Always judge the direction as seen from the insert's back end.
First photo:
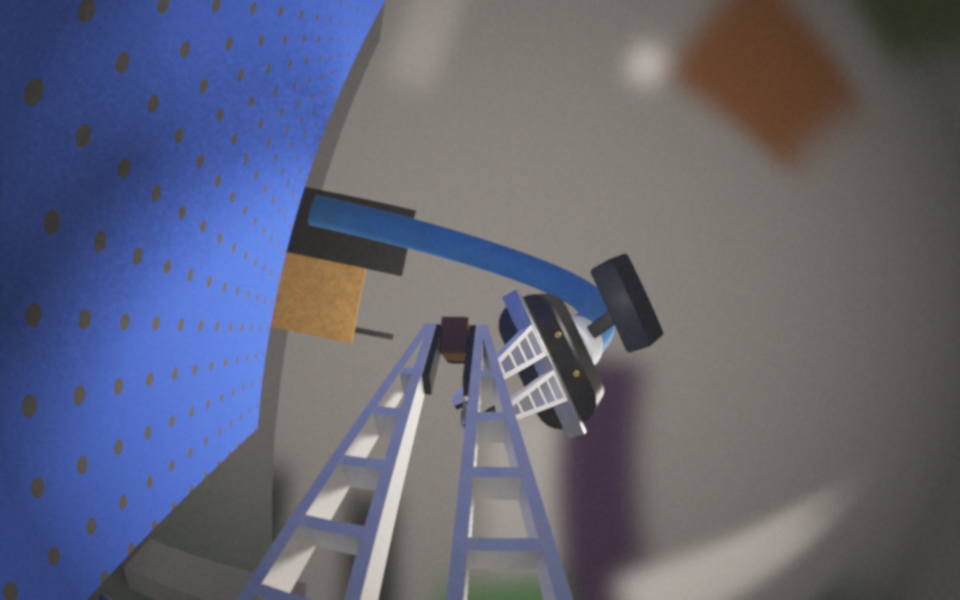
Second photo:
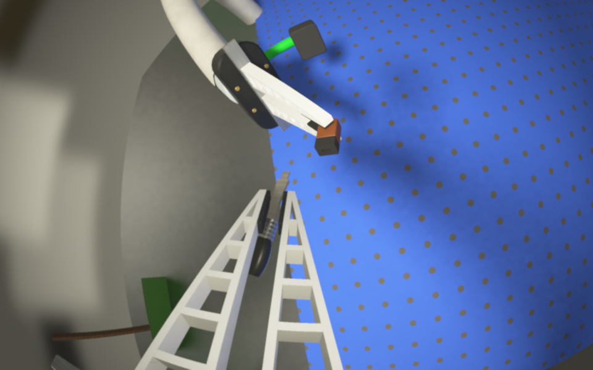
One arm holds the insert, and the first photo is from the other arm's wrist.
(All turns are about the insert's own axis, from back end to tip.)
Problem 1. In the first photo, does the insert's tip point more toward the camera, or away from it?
toward
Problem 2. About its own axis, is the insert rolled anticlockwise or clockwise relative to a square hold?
anticlockwise
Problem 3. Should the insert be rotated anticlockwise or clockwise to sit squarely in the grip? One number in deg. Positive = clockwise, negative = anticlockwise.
26
